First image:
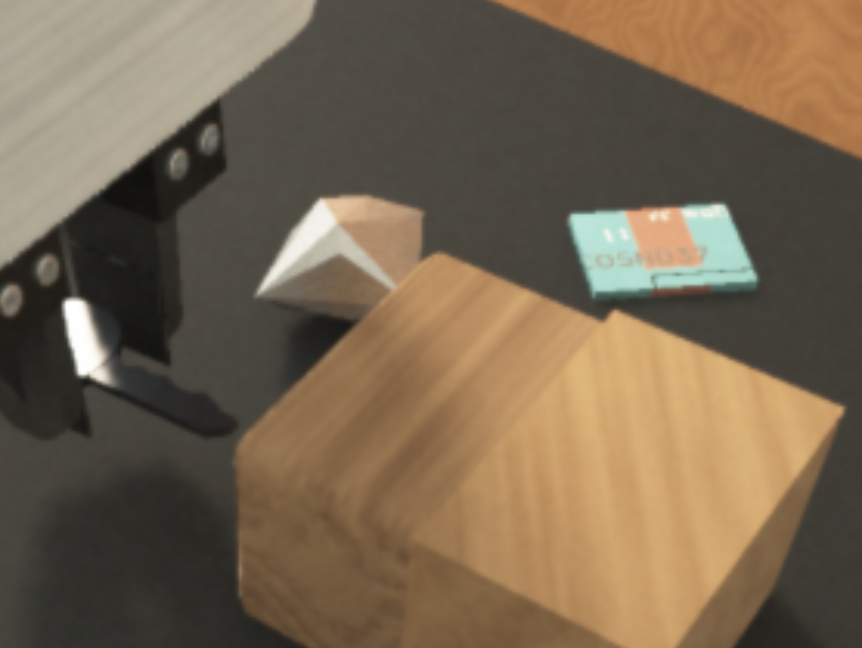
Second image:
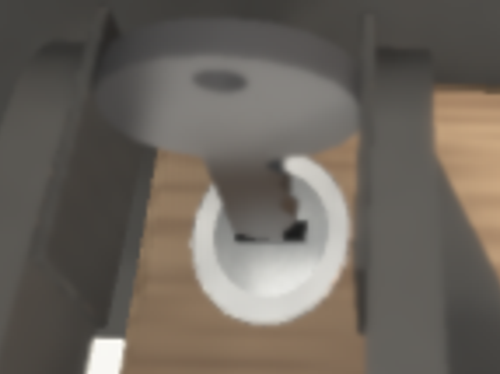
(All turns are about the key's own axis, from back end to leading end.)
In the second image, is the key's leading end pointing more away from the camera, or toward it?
Away
